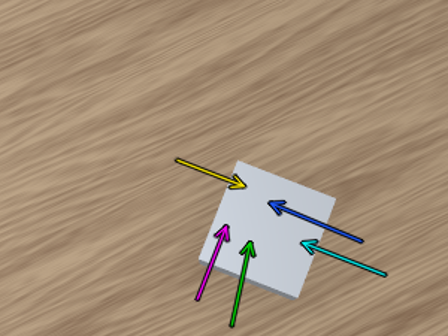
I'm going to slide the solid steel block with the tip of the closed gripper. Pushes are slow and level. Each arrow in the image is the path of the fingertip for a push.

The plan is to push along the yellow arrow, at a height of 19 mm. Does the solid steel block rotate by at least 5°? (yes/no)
yes
